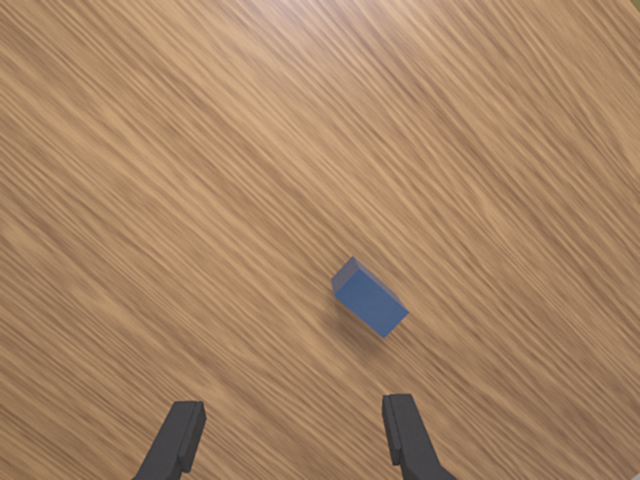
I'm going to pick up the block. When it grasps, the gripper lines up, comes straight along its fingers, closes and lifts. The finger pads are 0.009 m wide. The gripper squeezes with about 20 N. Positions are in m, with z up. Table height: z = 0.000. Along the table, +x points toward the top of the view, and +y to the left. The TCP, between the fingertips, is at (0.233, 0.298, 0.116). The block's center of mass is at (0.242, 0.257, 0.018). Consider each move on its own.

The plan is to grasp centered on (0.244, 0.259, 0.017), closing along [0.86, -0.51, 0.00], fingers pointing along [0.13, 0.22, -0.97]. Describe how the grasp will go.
It's held firmly, and lifts cleanly.

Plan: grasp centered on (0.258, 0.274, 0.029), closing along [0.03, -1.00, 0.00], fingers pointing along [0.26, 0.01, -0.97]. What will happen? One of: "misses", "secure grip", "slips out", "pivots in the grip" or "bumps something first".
slips out

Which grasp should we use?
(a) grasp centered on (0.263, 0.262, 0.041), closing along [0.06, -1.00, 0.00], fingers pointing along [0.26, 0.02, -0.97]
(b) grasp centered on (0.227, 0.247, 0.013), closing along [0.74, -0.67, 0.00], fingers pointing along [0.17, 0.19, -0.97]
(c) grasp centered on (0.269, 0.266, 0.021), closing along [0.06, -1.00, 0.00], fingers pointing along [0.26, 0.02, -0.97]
(b)
